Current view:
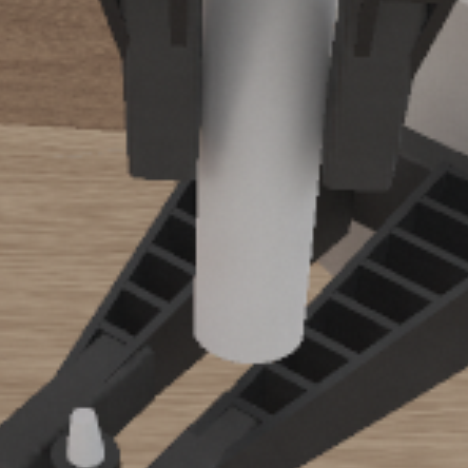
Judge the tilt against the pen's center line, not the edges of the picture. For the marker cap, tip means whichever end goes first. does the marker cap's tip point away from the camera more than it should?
no
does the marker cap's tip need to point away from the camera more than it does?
yes
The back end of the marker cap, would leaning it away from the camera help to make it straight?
No
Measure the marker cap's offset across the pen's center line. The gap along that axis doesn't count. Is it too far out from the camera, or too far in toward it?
Too far out from the camera, 13.4 mm.
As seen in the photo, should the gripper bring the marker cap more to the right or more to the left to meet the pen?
It should bring it more to the left.
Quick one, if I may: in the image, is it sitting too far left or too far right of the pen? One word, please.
right
